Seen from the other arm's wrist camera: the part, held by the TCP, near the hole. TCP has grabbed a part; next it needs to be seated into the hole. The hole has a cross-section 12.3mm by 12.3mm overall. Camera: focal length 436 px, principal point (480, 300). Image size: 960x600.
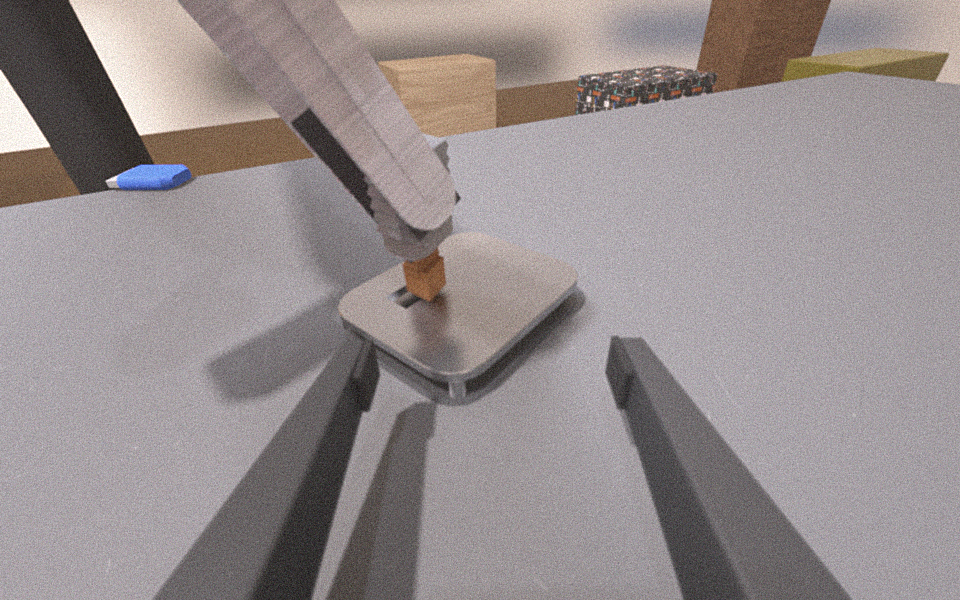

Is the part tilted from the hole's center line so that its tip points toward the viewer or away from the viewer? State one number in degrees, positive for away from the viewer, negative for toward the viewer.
11.2

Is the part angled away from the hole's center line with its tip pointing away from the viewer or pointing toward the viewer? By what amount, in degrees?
11.2° away

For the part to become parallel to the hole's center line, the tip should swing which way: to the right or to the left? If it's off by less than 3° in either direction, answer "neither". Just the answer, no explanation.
neither

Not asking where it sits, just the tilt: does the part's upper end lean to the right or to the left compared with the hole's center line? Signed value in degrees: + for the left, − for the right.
1.2

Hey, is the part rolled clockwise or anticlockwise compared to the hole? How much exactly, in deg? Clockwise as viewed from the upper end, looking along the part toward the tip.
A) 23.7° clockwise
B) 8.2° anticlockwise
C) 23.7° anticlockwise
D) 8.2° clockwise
B

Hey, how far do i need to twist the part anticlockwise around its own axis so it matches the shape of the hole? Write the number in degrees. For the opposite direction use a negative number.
-8.2

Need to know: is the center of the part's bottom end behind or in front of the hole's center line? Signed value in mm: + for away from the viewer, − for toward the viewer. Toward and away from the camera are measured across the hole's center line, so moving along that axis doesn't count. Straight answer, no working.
0.6

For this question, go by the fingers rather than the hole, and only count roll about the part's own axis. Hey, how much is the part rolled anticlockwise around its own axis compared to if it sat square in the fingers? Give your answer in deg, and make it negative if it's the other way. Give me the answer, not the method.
18.5

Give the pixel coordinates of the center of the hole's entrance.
(407, 295)

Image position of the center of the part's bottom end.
(427, 288)

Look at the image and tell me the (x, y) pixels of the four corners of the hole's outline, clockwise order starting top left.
(384, 297), (408, 283), (429, 293), (406, 309)

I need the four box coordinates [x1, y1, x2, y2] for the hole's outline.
[384, 283, 429, 309]

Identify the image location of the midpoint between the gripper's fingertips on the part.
(421, 216)

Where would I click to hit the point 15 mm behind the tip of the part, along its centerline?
(422, 259)

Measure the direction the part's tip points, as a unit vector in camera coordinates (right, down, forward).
[0.02, 0.69, 0.73]

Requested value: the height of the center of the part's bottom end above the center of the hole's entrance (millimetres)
1.8

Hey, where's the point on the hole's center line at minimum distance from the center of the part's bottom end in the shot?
(406, 291)

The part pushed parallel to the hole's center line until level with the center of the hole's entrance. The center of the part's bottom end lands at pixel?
(427, 292)
